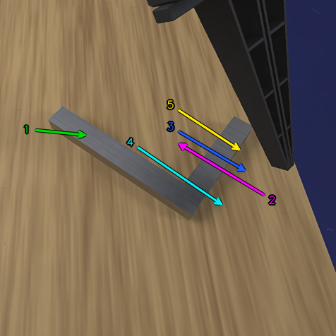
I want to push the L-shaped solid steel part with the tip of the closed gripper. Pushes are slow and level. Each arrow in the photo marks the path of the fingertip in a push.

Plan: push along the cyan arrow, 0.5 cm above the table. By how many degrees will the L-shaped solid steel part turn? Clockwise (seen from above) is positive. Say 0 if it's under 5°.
0

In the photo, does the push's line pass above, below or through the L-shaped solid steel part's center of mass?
Through it

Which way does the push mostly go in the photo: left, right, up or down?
right

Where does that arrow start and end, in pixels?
From (138, 147) to (220, 203)
